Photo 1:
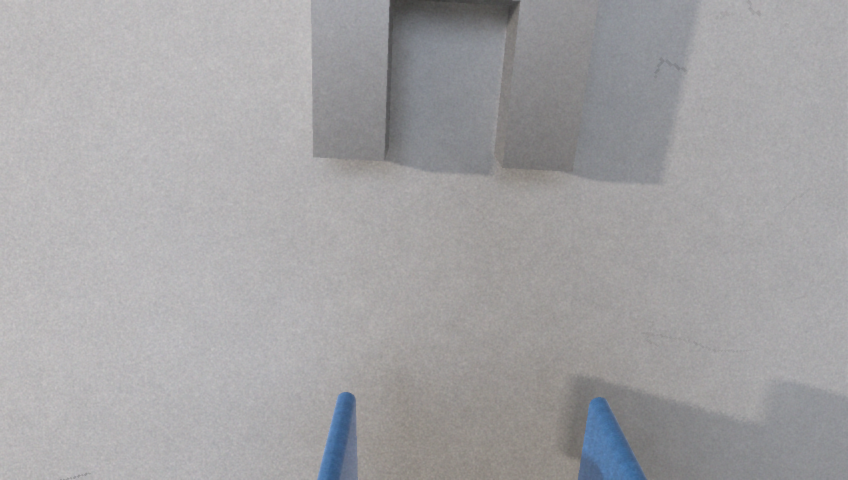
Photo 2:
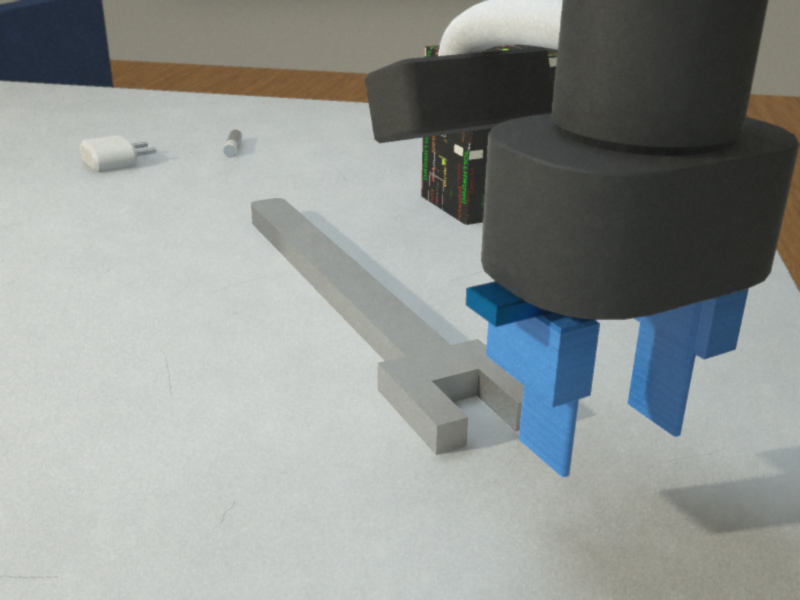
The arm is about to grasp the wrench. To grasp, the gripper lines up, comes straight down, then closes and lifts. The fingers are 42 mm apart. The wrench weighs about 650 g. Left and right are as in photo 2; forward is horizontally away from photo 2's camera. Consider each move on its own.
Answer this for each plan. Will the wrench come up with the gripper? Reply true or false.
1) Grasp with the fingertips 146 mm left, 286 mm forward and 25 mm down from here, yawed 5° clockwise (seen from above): false
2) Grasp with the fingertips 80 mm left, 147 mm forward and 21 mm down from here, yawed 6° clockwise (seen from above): true
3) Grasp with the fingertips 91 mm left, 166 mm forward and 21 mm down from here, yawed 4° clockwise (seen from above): true
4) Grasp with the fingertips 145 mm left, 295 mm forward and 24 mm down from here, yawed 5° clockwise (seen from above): false
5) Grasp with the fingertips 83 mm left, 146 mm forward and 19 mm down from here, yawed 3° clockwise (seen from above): true
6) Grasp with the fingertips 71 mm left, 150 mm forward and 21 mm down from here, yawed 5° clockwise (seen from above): false
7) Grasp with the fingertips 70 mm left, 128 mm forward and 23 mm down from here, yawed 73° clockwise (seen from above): false
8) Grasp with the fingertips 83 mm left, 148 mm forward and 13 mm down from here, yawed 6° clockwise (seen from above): false
